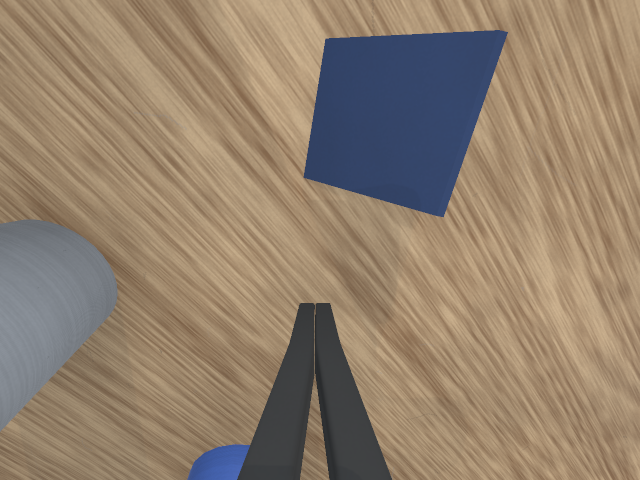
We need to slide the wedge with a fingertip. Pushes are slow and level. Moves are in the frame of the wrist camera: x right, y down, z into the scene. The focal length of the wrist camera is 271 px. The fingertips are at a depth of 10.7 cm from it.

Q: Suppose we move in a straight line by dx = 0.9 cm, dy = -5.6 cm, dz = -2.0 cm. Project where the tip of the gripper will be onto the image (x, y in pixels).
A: [343, 162]

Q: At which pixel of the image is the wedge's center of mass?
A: [393, 127]

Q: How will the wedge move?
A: It slides, and turns clockwise by about 15° (seen from above).

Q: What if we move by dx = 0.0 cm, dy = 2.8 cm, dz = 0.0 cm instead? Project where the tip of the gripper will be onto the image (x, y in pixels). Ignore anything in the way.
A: [314, 389]

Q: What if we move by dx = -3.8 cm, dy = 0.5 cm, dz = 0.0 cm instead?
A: [218, 330]
